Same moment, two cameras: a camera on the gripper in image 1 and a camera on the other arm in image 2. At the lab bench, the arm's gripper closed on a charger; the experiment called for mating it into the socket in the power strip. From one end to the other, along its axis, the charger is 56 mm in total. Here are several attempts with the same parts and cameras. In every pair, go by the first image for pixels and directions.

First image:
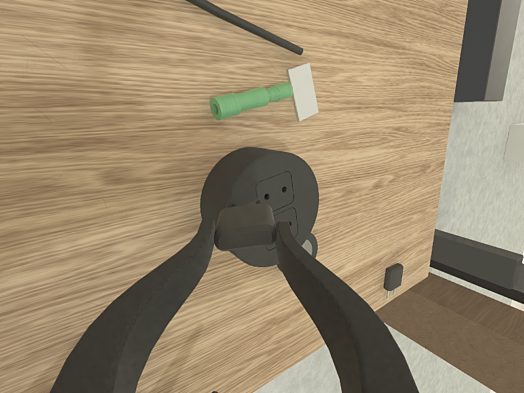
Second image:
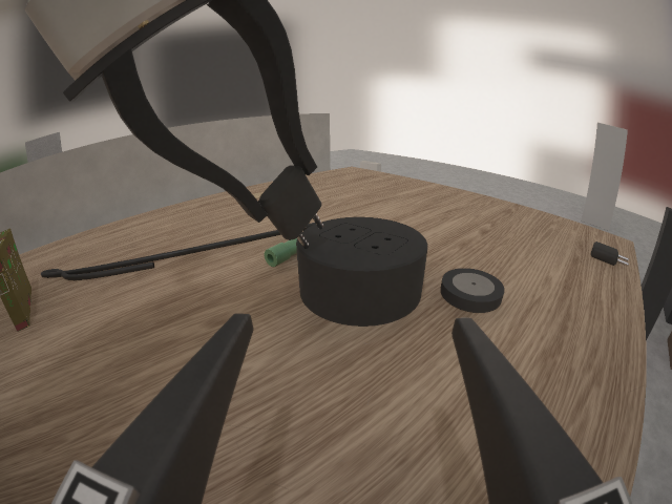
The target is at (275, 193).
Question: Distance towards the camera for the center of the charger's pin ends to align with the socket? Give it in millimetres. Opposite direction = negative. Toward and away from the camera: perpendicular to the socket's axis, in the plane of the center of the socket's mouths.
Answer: -29
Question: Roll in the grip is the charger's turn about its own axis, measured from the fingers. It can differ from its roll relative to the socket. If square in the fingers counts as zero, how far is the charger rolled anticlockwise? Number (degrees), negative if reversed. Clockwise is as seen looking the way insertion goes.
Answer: 9.5
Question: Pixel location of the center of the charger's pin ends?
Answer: (246, 204)
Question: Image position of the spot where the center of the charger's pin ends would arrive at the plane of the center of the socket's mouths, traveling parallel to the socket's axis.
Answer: (242, 202)

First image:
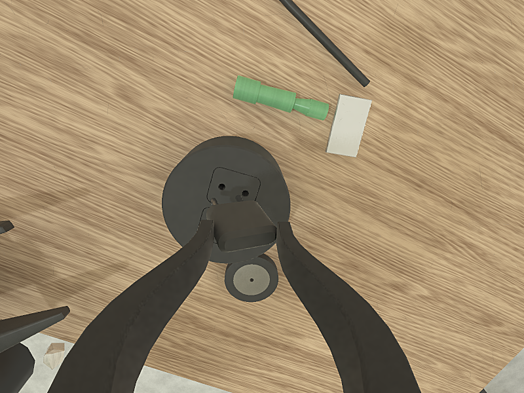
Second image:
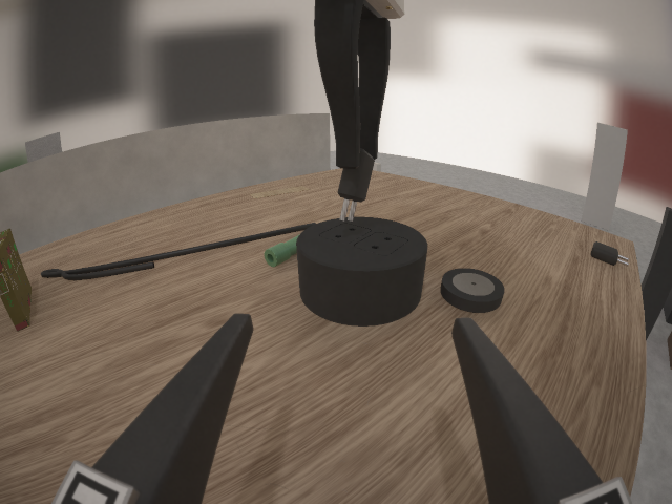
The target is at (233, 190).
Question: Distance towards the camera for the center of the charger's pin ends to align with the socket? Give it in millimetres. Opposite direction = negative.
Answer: 3
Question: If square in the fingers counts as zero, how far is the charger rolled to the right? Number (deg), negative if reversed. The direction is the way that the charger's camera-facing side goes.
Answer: 1.2
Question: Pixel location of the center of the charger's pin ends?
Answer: (225, 198)
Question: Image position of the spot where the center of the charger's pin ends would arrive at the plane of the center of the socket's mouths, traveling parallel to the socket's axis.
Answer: (226, 193)

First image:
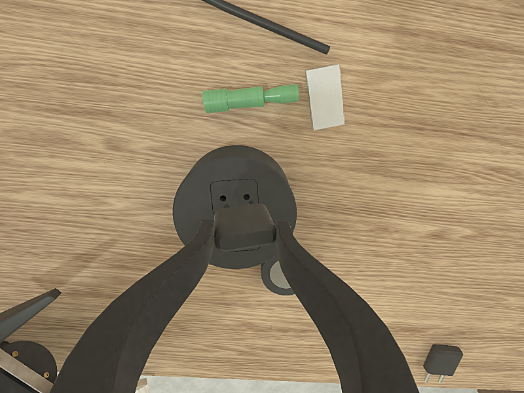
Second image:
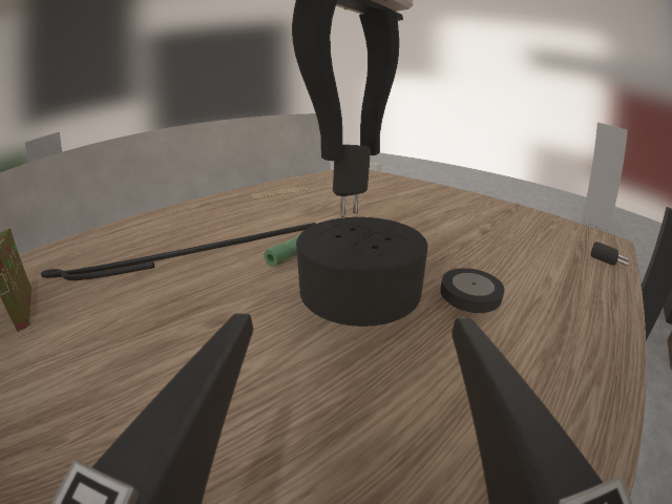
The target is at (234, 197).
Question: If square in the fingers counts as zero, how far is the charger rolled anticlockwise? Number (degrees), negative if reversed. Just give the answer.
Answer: 8.0
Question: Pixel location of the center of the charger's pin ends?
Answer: (238, 204)
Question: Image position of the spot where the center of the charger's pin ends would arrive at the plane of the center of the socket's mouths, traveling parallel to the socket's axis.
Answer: (239, 198)

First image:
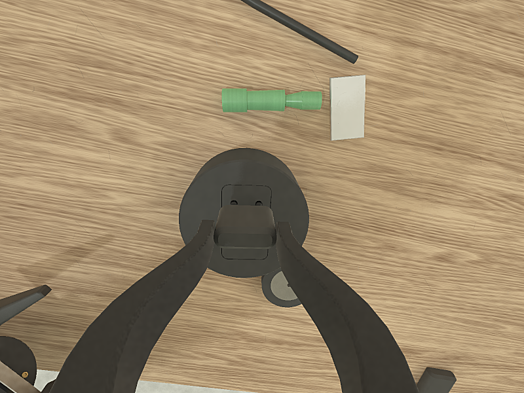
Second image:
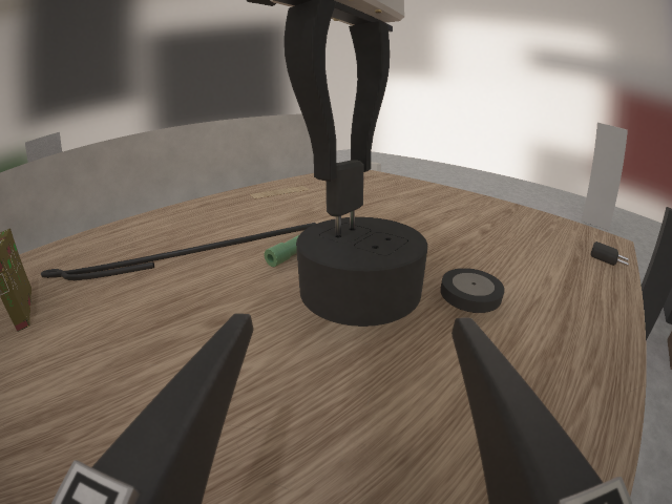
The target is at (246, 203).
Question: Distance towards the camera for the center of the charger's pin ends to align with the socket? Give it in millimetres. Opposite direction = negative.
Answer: 0
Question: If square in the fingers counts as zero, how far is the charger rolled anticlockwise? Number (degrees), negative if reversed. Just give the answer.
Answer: 0.0
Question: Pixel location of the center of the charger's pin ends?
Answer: (246, 204)
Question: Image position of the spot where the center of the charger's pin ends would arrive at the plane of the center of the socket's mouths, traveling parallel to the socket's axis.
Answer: (246, 203)
